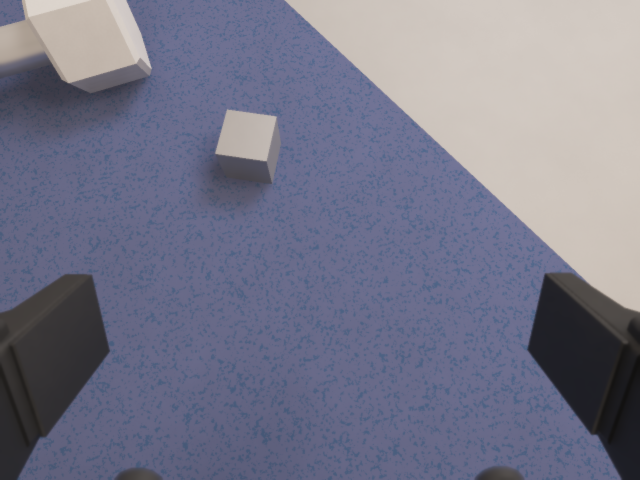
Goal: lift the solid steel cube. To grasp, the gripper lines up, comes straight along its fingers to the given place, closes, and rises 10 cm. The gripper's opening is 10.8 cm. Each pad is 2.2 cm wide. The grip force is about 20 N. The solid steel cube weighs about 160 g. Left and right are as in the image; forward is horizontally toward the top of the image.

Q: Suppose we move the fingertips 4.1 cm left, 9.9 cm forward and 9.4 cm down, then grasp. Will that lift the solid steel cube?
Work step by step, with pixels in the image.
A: Open fingertips: (143, 152) and (343, 152)
Their height above the table: 2.3 cm
Way in: clear.
The fingers overlap it by 0.9 cm from their tips.
Width at the pads: 2.8 cm
Once gripped, the pads press on it about 5° from head-on.
Weight: about 160 g
Center of mass: (250, 148)
The pads can hold that.
Answer: Yes.
